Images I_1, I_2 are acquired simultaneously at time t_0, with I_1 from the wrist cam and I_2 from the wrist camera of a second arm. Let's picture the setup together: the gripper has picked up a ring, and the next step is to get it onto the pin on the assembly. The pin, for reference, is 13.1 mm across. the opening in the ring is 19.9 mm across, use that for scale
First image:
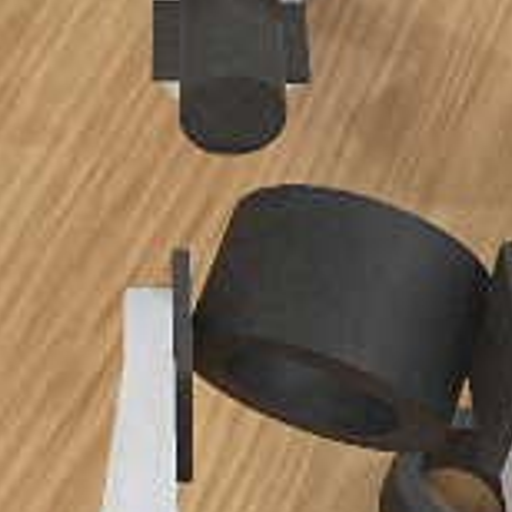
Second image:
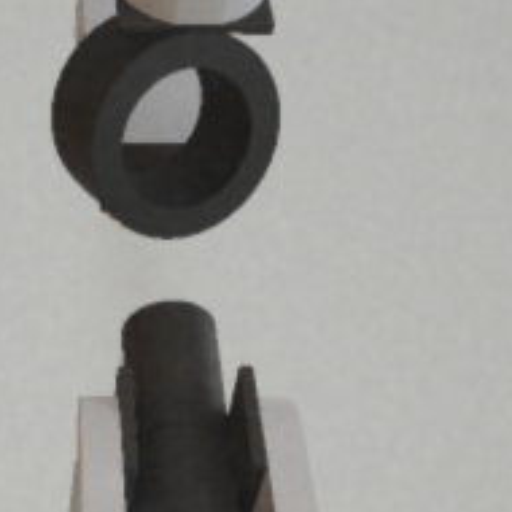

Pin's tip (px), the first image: [232, 117]
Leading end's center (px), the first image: [361, 254]
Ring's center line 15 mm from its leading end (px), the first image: [315, 379]
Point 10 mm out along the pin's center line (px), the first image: [234, 178]
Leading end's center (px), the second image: [187, 141]
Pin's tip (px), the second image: [168, 332]
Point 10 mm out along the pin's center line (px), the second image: [163, 279]
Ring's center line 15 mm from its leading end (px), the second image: [145, 111]
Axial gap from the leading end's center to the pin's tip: 23.9 mm
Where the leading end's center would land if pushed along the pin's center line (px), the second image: [202, 263]
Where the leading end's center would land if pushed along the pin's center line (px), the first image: [345, 99]
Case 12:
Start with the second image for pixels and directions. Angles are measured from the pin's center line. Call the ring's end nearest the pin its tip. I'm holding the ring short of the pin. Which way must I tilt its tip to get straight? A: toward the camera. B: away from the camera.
B
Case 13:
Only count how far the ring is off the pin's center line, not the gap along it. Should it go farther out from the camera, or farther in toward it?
Farther out from the camera, 12.4 mm.
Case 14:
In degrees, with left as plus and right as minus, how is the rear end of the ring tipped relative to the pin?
+22°
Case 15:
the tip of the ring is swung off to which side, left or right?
right
